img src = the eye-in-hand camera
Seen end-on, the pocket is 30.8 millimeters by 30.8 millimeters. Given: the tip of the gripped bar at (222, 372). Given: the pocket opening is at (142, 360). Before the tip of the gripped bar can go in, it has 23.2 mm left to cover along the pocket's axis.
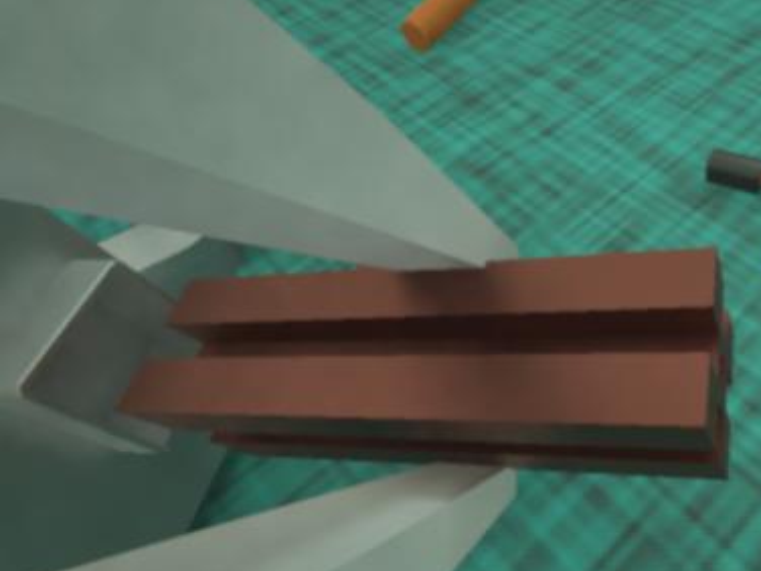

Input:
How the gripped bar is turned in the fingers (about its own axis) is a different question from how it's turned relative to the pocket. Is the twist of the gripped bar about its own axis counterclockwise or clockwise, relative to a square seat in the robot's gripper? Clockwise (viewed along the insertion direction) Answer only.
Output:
Clockwise

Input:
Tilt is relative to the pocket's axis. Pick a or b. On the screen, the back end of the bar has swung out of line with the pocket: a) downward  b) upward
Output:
b

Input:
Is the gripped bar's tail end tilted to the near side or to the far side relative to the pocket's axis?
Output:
Near side

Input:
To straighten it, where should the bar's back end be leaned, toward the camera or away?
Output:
It should be leaned away from the camera.

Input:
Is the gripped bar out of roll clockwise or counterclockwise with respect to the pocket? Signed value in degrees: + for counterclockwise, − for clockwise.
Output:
4

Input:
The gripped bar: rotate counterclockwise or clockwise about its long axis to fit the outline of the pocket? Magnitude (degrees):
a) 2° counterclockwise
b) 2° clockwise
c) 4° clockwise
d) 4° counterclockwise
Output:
c

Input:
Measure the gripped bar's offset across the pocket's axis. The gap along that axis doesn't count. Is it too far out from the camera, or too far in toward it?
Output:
Too far in toward the camera, 2.1 mm.

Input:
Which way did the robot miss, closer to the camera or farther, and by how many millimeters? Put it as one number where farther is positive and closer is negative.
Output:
-2.1 mm

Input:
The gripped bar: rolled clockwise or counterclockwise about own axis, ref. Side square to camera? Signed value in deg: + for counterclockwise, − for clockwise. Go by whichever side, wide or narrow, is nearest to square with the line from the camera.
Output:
-25

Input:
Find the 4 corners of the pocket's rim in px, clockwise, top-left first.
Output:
(119, 267), (223, 340), (163, 446), (27, 389)

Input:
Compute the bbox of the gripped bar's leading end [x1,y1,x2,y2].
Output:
[113, 279, 302, 455]

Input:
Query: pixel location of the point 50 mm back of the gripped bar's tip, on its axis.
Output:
(410, 372)

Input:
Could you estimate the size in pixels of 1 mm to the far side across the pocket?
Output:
4.5

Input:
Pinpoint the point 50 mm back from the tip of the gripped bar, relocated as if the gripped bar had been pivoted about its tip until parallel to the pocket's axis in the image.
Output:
(432, 379)

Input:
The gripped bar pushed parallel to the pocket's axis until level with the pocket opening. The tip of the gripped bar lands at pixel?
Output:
(132, 369)
